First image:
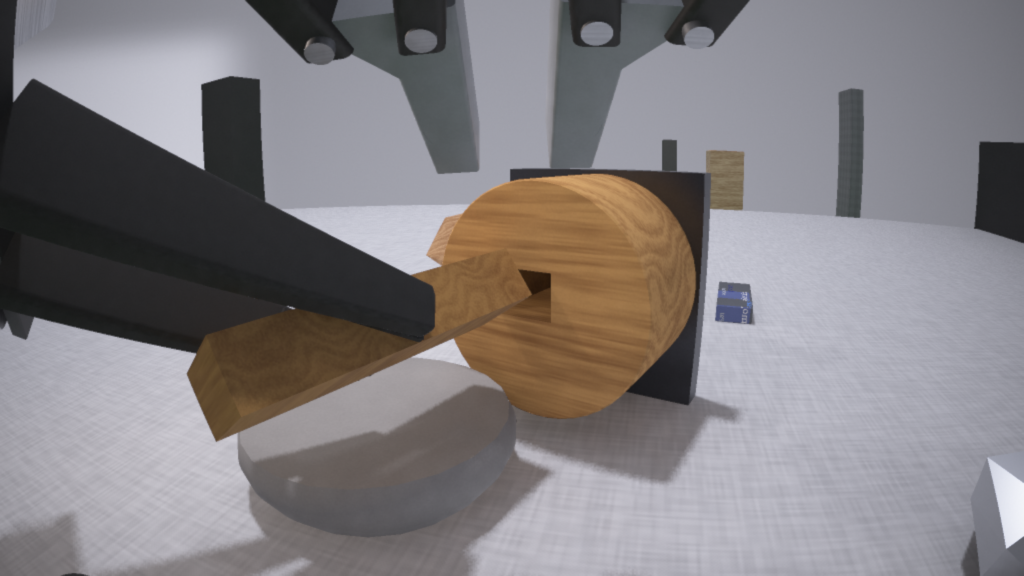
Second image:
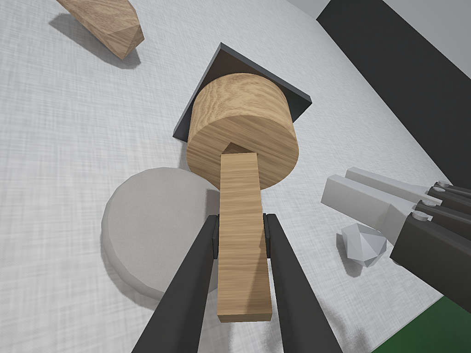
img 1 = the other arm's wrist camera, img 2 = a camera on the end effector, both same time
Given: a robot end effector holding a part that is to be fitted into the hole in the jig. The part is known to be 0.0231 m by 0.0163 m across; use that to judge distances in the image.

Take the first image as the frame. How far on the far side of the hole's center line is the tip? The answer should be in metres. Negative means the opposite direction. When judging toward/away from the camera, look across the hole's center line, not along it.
+0.001
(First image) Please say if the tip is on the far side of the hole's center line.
yes
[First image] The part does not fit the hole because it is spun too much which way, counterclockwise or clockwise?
counterclockwise
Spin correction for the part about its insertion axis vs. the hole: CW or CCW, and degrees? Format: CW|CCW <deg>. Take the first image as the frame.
CW 34
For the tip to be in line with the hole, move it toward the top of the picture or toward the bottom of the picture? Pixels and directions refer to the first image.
down
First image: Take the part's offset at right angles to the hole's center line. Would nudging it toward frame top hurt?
Yes
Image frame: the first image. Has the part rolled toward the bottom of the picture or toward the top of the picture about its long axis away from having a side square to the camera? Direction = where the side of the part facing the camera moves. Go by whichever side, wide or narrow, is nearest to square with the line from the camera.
up
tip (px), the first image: (494, 288)
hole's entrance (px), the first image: (520, 293)
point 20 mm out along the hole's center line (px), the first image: (483, 308)
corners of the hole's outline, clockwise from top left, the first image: (491, 265), (550, 273), (551, 322), (493, 312)
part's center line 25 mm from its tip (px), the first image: (440, 307)
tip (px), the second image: (239, 161)
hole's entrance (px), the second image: (239, 155)
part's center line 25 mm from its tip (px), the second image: (240, 191)
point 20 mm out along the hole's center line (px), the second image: (239, 176)
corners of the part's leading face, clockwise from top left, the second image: (221, 154), (256, 152), (256, 168), (223, 170)
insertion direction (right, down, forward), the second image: [-0.02, -0.77, 0.64]
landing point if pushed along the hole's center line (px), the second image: (238, 150)
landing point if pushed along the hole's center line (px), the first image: (513, 280)
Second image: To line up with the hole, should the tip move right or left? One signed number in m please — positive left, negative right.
0.000
